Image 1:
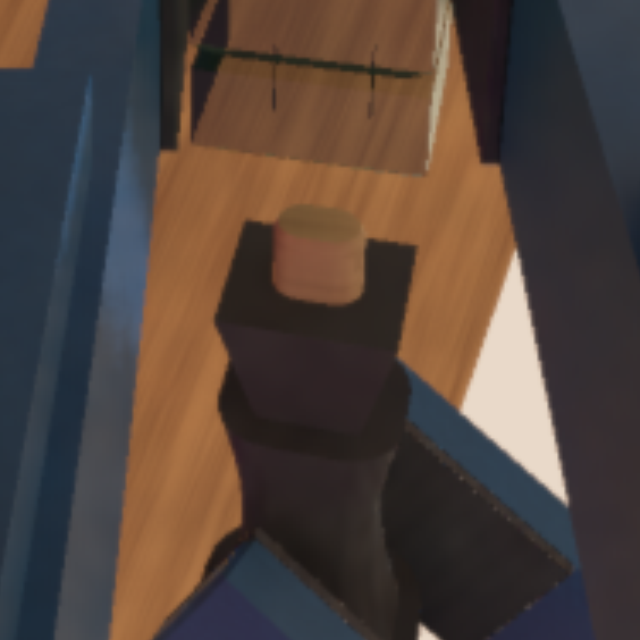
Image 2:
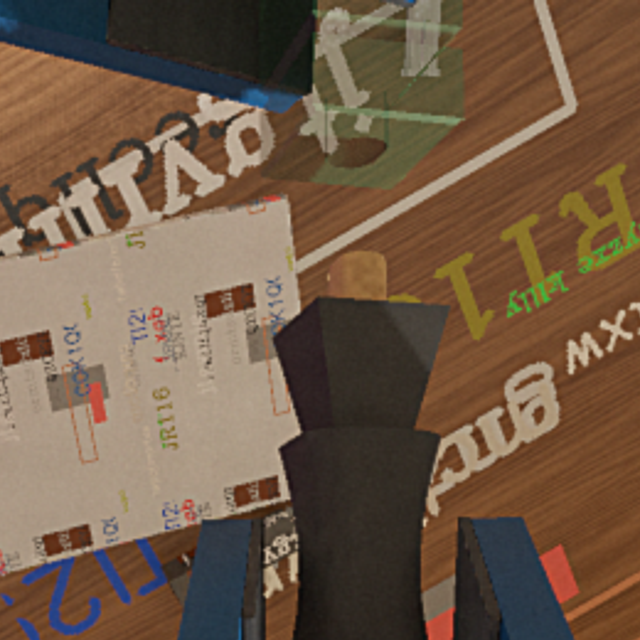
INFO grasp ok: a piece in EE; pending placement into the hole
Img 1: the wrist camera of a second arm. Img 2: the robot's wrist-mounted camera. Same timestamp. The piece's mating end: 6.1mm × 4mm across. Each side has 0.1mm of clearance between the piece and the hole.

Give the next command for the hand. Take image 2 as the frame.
It's lined up and straight, so push it straight in.
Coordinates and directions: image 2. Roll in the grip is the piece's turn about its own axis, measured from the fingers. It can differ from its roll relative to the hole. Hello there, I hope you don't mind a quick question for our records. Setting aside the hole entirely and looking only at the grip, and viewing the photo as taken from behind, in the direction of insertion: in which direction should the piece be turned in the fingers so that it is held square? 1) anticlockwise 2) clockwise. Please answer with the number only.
1
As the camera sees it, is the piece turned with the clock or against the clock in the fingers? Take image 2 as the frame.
with
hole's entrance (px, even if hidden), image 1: (322, 108)
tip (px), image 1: (319, 223)
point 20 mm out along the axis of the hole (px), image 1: (315, 346)
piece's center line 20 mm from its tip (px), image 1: (313, 445)
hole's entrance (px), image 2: (356, 153)
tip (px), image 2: (356, 262)
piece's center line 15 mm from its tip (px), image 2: (357, 442)
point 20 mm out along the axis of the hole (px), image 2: (357, 390)
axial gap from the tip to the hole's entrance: 9.3 mm
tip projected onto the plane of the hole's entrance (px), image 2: (356, 152)
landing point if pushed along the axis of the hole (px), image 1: (322, 108)
